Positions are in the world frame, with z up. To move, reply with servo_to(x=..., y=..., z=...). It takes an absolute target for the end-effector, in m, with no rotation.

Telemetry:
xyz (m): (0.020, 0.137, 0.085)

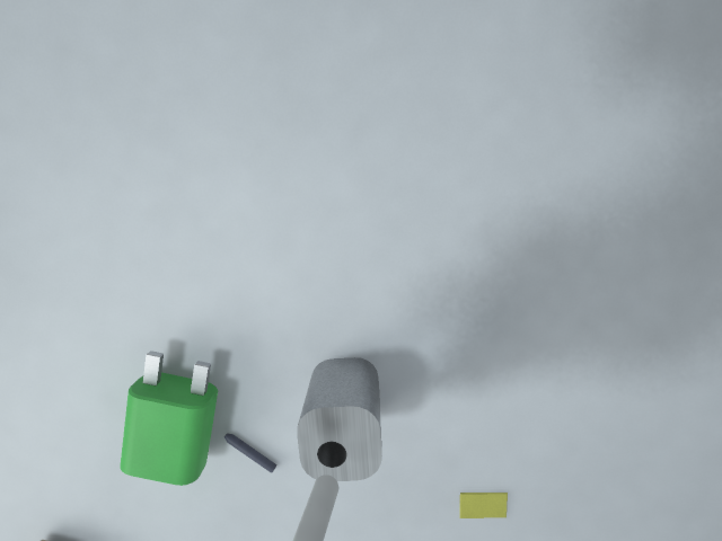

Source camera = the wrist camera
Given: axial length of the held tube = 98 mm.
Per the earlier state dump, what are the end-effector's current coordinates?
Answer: (0.020, 0.137, 0.085)
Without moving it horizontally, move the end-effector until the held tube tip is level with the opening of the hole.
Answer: servo_to(x=0.020, y=0.137, z=0.068)
